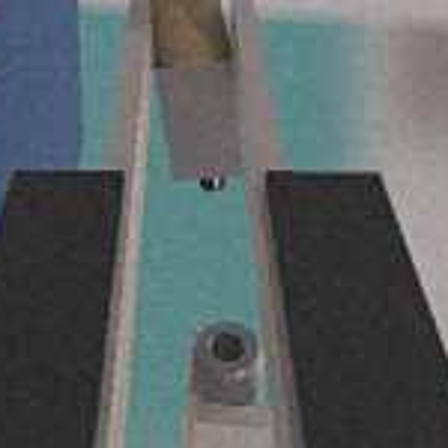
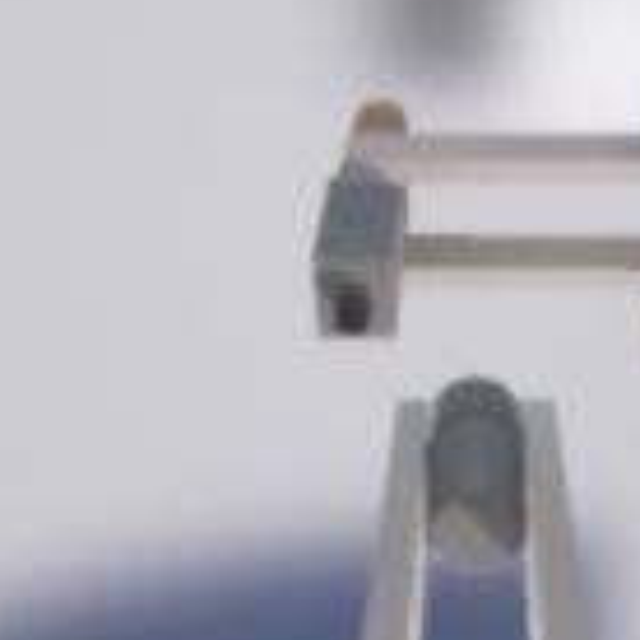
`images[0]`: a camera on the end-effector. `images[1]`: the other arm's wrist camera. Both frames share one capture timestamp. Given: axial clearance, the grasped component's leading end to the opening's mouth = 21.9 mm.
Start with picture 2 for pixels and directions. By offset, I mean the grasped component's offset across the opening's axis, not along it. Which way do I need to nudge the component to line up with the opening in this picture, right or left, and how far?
Right, 19 mm
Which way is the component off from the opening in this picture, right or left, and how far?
Left, 19 mm
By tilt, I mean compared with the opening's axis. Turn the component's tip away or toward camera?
toward
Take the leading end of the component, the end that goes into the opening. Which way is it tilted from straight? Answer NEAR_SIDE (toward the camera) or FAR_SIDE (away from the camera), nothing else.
FAR_SIDE
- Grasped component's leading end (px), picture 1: (213, 183)
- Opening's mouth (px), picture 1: (227, 346)
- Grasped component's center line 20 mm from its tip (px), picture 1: (199, 98)
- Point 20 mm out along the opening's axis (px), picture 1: (221, 260)
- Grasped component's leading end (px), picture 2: (351, 322)
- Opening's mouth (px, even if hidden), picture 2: (475, 414)
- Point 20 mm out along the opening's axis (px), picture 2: (476, 334)
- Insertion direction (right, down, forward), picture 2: [-0.06, 0.44, -0.90]
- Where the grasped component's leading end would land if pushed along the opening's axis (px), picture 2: (335, 407)
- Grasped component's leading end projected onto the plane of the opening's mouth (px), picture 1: (219, 270)
